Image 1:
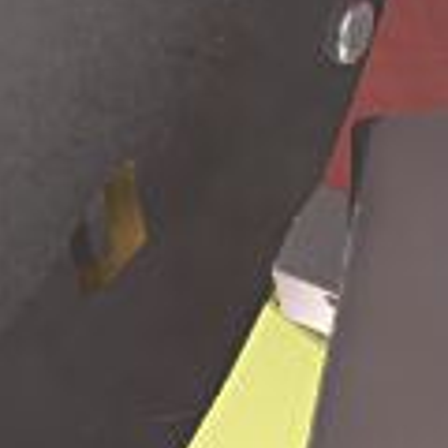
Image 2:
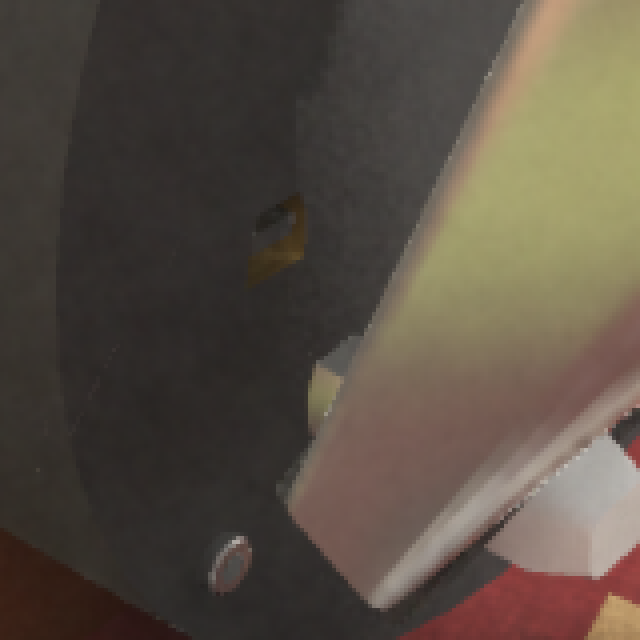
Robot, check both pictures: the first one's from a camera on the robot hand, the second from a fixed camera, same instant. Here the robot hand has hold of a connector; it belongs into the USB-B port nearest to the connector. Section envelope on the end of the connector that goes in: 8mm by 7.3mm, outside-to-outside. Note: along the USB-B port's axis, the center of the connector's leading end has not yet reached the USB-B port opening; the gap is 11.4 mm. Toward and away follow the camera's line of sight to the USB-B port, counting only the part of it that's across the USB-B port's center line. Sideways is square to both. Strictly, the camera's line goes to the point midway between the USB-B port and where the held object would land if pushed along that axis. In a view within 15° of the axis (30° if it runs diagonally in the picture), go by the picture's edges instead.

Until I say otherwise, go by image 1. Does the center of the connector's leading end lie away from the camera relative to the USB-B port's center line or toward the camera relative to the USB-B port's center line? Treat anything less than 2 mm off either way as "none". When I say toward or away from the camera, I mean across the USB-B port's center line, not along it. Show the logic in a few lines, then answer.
Image 1: tip at (299, 252), USB-B port at (107, 233)
Image 2: tip at (334, 378), USB-B port at (277, 238)
Let g be the gap along the axis, d the offset away from image 1's camera, and s the offset downward in image 1
s ≈ -3.7 mm
In image 1 it looks 14.2 mm out along the axis: 0.86 g + 0.51 d + 0.01 s = 14.2
In image 2 it looks 9.3 mm across the axis (down is positive): 0.97 d - 0.26 s = 9.3
Solving: g = 11.5 mm, d = 8.6 mm
=> away

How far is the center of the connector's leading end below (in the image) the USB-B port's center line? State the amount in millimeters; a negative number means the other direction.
-3.7

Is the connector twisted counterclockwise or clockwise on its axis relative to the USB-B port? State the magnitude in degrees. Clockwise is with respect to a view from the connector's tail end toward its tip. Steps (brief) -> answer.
Across its tip, its midline runs from (274, 290) to (323, 216)
Matched to the USB-B port, that would run from (274, 286) to (323, 220)
So it's rolled about 7° counterclockwise
=> 7 deg counterclockwise

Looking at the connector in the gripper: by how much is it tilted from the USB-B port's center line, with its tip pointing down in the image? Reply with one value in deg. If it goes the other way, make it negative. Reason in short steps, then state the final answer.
Tip at (299, 252)
10 mm back along its center line: (413, 299)
If it were straight, that would be at (413, 296)
The difference has a component of 2.5 px down in the image
At about 14.42 px/mm, that's 2.5 / 14.42 = 0.2 mm
Its tail end leans asin(0.2 / 10) = 1° that way, so its tip points up in the image
=> -1
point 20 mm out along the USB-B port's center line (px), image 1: (336, 325)
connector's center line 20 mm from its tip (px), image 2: (504, 468)
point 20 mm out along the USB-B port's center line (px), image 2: (445, 319)
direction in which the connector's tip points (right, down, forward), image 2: [-0.79, -0.33, 0.52]
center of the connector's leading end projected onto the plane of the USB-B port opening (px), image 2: (240, 330)
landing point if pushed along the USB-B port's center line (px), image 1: (178, 206)
